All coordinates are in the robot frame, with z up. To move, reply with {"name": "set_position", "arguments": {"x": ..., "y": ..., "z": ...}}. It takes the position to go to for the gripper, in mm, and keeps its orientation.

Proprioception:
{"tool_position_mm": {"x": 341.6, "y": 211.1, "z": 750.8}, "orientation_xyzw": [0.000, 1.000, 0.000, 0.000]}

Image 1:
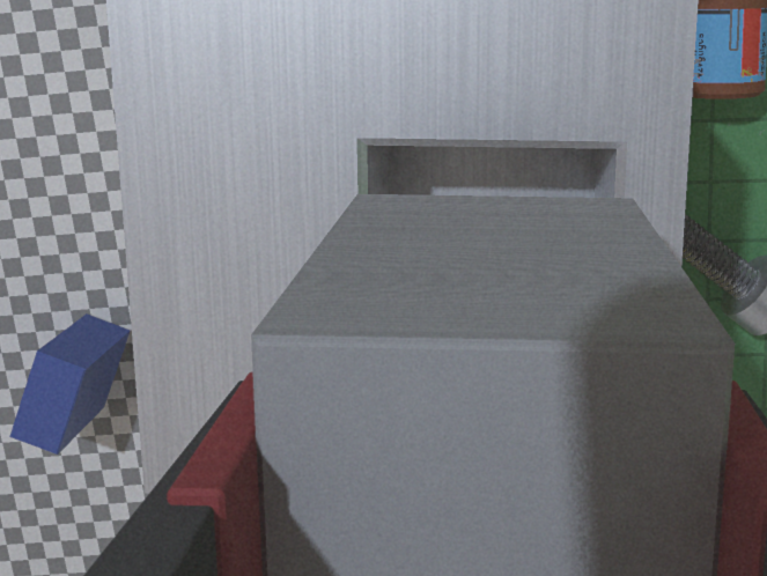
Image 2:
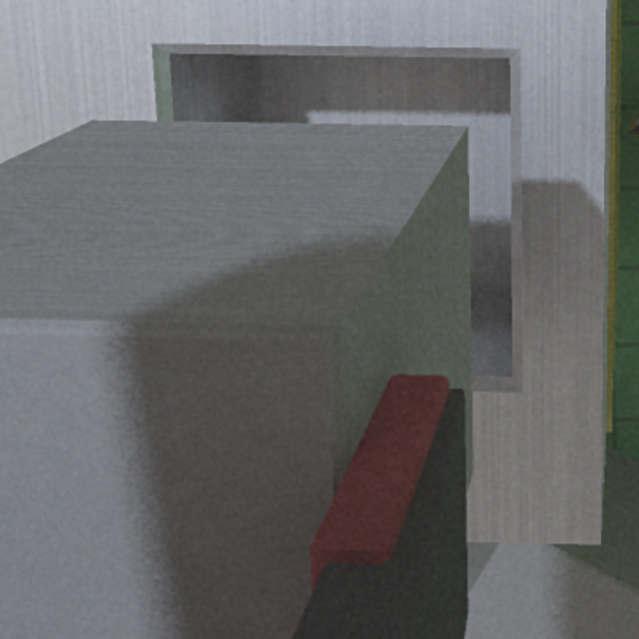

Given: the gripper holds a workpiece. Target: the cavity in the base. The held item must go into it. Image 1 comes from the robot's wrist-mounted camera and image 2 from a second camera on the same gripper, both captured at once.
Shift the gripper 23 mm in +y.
{"name": "set_position", "arguments": {"x": 341.6, "y": 234.1, "z": 750.8}}
